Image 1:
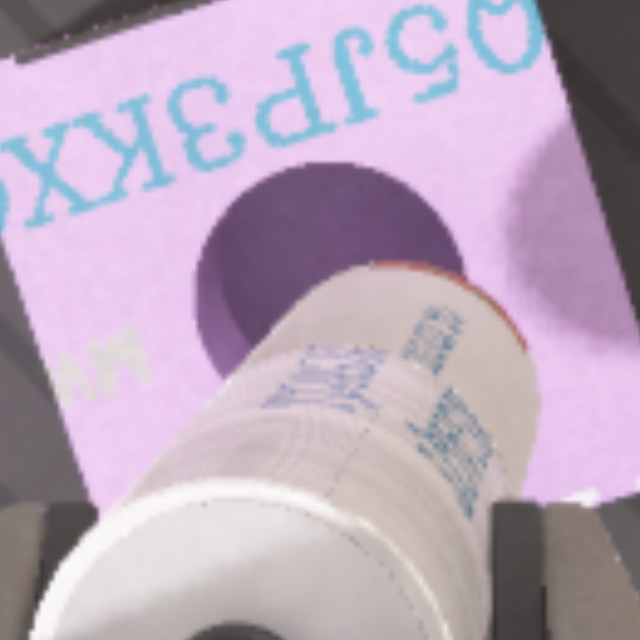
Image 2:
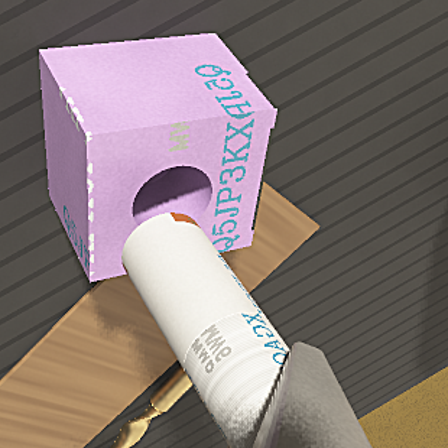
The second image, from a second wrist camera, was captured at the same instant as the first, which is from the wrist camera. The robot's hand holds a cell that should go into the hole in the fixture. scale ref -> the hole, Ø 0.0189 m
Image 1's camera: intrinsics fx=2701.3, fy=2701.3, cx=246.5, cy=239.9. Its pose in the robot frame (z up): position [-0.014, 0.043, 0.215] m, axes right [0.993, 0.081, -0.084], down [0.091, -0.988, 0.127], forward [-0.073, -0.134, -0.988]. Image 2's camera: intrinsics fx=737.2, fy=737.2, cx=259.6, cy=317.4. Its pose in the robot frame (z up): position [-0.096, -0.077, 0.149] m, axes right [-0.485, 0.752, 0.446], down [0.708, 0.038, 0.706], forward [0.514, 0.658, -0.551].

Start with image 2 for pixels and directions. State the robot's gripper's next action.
Tilt the cell's back end 3° left and 3° away from the camera, pivoting on its tip. Shift the cell 7.2 mm right. Then slide it straight in.
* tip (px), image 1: (399, 399)
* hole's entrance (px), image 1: (330, 298)
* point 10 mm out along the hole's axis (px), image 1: (322, 321)
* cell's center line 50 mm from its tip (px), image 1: (290, 601)
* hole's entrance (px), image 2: (173, 201)
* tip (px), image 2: (161, 247)
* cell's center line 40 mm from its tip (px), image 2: (248, 379)
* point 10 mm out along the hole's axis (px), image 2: (190, 230)
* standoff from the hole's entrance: 9.9 mm
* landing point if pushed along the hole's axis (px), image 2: (145, 218)
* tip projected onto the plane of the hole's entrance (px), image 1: (403, 372)
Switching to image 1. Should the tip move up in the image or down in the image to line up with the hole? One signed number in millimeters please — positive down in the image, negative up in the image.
-5.1
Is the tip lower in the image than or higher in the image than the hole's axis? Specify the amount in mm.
lower, 5.1 mm
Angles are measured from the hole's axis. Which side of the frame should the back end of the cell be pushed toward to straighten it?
Right
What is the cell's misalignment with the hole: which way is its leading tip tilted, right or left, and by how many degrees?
Right, 4 degrees
